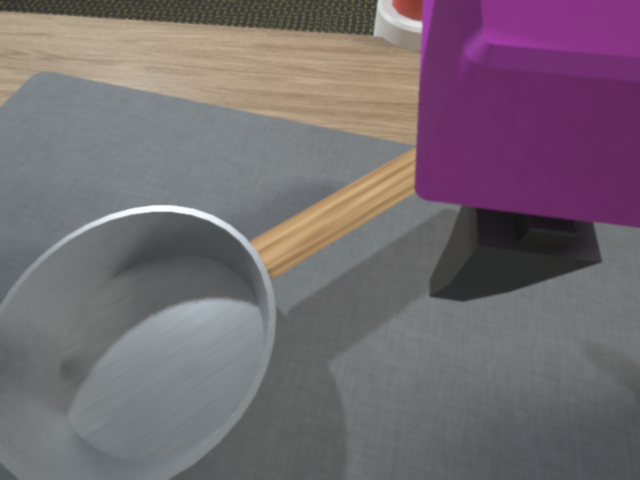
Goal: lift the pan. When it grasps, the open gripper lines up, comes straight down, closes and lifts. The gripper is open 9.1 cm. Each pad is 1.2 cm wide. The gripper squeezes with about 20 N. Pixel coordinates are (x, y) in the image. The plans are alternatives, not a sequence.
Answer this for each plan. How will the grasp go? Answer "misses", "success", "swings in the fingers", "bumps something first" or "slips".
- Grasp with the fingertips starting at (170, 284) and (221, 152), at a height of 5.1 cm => misses
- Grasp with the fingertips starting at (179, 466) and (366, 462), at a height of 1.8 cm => bumps something first
